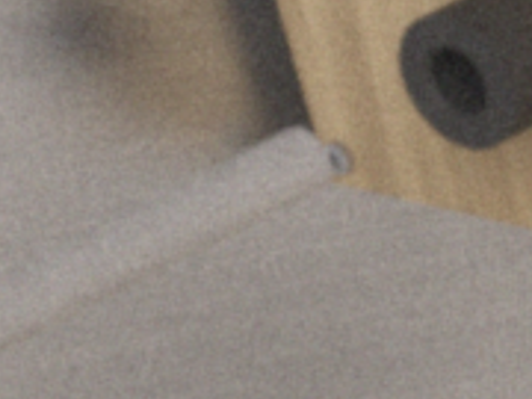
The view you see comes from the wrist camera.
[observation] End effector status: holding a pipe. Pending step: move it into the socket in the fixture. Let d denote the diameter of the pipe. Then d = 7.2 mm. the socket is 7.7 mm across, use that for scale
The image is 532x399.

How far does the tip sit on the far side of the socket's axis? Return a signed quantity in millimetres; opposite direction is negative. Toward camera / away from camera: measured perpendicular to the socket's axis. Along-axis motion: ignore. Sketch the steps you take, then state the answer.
Tip at (307, 157), socket at (454, 83)
Gap along the axis ≈ 18.5 mm
Pushed straight in, it lands at (455, 83)
Its miss has a component of 0.8 px nearer to the camera
Scale that way ≈ 6.18 px/mm
Offset = 0.8 / 6.18 = 0.1 mm
Answer: -0.1

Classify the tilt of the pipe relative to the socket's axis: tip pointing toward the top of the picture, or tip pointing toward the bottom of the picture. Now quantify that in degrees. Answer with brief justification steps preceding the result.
Tip at (307, 157)
30 mm back along its center line: (61, 281)
If it were straight, that would be at (60, 281)
The difference has a component of 0.3 px toward the bottom of the picture
At about 9.7 px/mm, that's 0.3 / 9.7 = 0.0 mm
Its tail end leans asin(0.0 / 30) = 0° that way
Answer: 0°
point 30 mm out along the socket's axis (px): (212, 204)
